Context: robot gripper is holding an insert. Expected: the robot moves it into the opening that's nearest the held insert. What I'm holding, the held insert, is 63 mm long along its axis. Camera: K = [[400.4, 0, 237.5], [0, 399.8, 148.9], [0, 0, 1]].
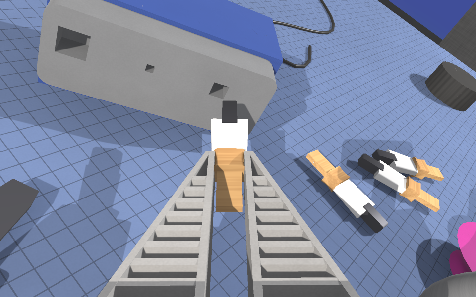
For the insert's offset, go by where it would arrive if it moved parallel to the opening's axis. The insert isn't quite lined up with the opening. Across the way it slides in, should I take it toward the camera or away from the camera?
toward
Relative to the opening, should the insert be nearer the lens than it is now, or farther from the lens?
Nearer
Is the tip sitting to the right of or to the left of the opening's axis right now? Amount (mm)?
5 mm right
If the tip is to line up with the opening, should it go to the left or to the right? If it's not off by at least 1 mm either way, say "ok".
left
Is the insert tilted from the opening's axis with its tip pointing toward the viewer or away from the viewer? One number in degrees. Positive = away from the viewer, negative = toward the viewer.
-1
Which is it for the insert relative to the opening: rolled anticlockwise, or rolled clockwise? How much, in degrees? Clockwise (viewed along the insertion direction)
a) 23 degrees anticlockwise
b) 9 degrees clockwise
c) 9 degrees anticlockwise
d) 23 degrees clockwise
a
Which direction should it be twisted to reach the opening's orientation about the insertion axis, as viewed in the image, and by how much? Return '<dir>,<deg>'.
clockwise,23
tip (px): [229, 105]
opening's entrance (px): [218, 90]
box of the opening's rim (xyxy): [208, 82, 229, 99]
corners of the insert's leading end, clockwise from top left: [223, 100], [235, 100], [235, 109], [223, 109]
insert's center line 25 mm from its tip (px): [229, 140]
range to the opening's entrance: 20.4 cm
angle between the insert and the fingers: 13 degrees
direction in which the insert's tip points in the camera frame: [-0.01, -0.71, 0.70]
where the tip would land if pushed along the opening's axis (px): [228, 95]
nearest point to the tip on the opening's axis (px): [219, 100]
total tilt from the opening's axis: 3 degrees
